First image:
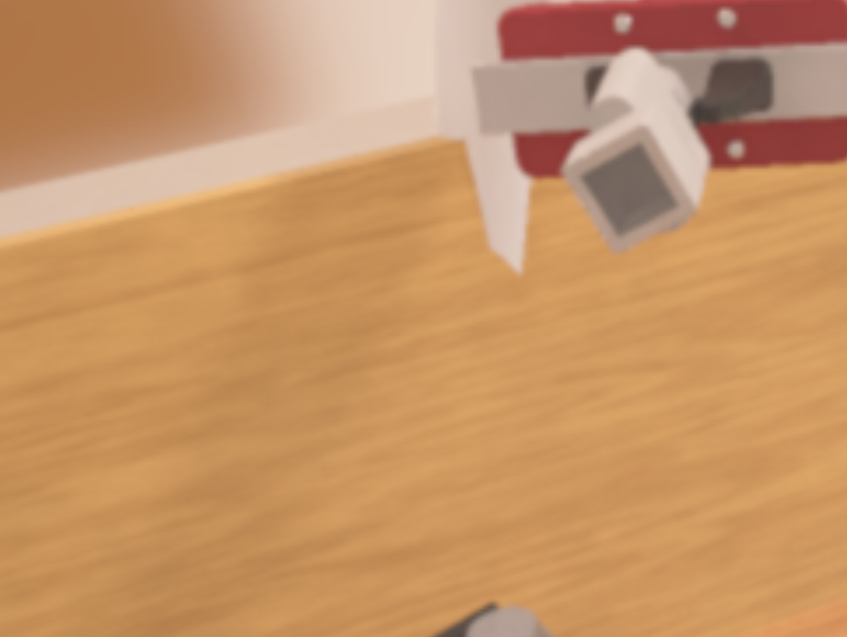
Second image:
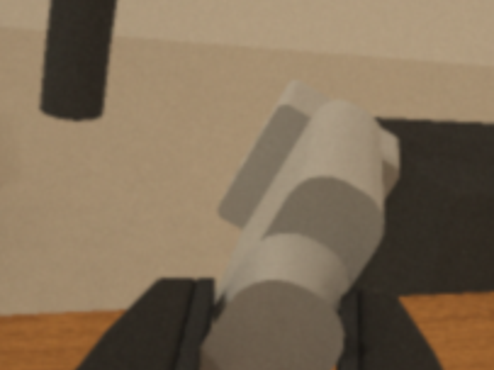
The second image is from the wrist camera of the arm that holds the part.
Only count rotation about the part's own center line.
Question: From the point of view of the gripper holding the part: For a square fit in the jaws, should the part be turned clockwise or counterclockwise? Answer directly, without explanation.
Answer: Counterclockwise
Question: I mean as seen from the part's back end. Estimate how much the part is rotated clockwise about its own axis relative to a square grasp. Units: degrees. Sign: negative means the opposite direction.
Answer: 26
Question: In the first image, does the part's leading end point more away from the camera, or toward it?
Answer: Toward
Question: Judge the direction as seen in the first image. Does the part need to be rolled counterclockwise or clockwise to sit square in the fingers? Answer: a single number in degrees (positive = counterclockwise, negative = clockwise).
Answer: -26
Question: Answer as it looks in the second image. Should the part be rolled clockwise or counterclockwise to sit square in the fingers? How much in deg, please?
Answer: Counterclockwise, 26 degrees
